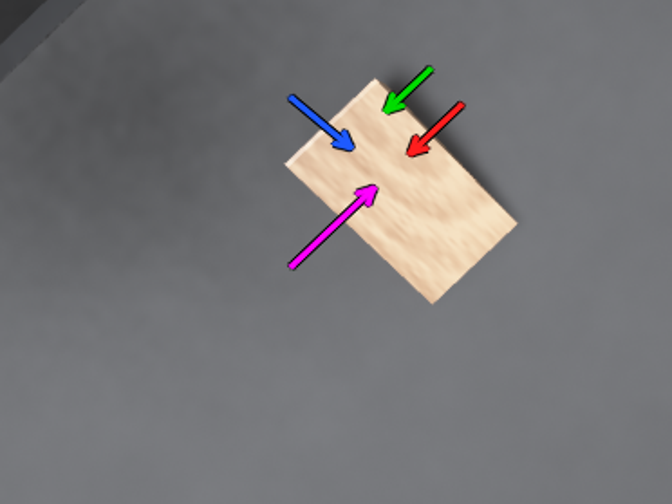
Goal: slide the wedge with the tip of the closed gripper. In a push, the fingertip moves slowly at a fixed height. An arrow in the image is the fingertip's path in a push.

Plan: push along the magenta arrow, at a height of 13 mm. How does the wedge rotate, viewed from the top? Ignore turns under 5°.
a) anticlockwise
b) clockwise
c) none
c
